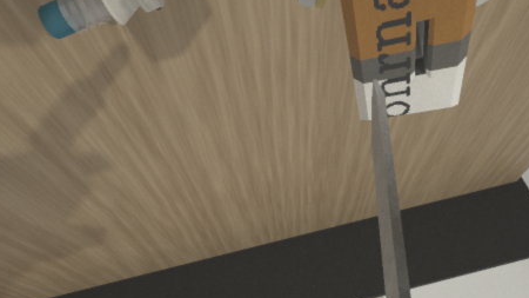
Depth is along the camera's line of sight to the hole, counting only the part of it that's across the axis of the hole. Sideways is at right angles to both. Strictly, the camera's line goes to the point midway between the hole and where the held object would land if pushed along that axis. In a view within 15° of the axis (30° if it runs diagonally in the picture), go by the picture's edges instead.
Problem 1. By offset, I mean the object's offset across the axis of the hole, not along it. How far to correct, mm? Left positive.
-9 mm
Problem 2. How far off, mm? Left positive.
9 mm
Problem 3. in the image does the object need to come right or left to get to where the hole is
right
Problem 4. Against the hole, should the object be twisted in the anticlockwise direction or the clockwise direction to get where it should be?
anticlockwise
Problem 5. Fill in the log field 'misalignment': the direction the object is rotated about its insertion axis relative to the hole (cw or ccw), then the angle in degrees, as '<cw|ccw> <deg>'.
cw 8
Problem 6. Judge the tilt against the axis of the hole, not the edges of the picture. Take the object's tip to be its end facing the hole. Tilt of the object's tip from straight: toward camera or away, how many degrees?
Away, 6°
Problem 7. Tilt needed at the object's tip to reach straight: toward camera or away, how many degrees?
Toward, 6°
